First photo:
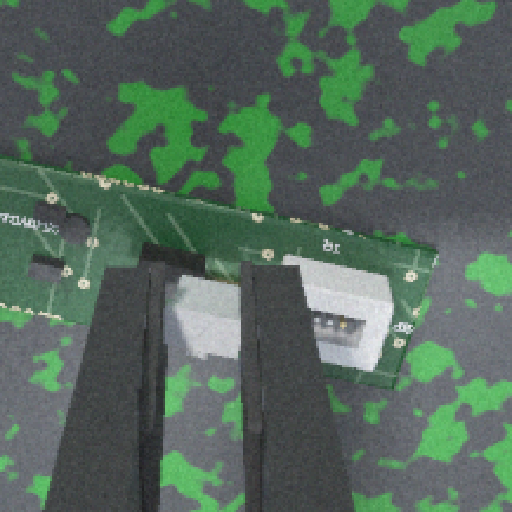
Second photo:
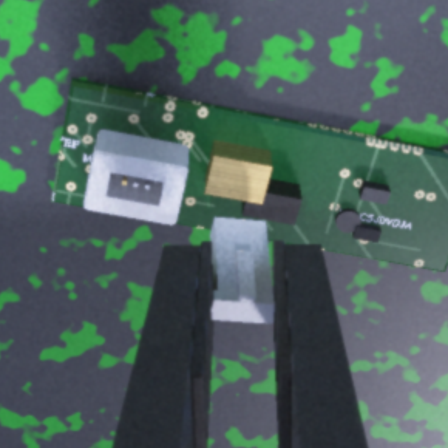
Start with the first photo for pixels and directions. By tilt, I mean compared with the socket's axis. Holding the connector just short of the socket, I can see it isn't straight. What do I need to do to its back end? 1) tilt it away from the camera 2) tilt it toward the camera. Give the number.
1
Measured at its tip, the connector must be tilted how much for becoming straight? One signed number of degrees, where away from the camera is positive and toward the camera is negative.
-16°
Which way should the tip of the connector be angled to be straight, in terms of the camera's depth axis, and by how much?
Toward the camera, 16°
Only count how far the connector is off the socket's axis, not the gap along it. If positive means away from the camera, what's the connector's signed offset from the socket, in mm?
-7.5 mm
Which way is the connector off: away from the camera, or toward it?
toward
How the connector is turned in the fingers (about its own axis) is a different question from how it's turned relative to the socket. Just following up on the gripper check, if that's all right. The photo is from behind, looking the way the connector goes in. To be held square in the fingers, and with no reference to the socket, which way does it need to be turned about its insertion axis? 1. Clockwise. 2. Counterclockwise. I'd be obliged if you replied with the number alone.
2
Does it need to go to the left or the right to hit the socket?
right
